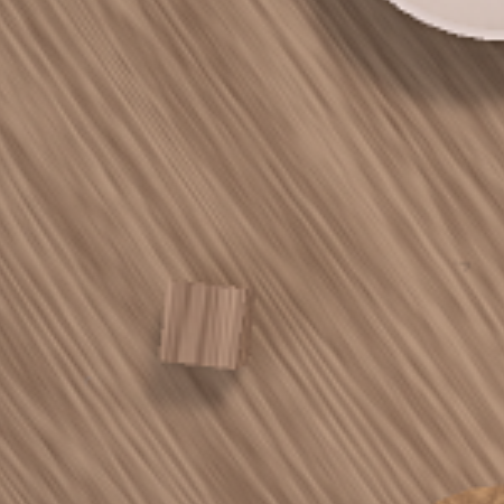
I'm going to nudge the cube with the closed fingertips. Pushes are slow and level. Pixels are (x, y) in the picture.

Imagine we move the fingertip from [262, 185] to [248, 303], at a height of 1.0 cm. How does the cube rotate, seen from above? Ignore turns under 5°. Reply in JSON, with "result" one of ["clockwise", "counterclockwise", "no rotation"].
{"result": "clockwise"}
